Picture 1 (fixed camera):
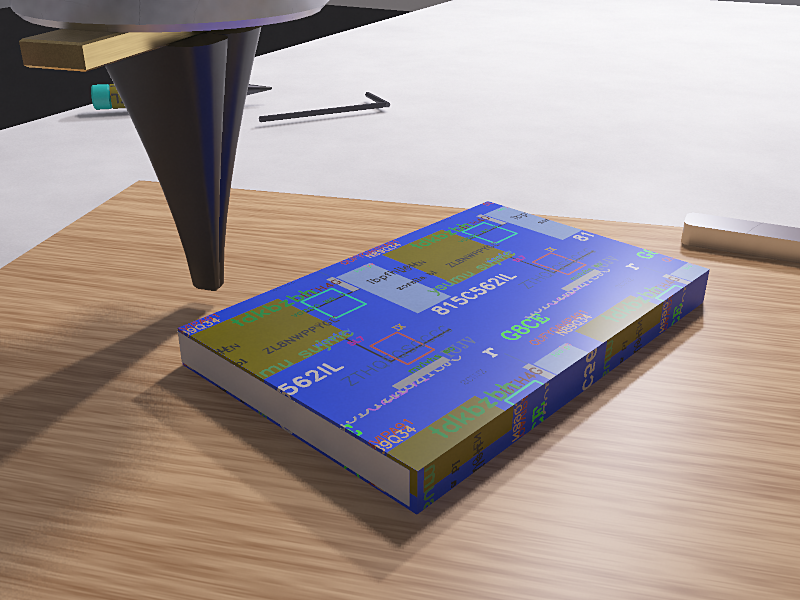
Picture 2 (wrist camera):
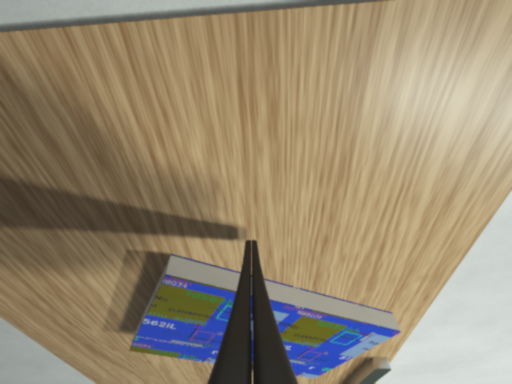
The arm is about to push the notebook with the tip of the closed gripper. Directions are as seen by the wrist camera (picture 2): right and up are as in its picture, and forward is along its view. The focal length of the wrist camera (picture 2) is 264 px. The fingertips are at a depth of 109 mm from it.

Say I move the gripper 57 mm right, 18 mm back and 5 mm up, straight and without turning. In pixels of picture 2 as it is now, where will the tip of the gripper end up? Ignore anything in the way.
(418, 243)

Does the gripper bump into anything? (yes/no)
no

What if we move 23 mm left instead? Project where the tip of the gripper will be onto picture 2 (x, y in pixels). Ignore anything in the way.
(195, 245)
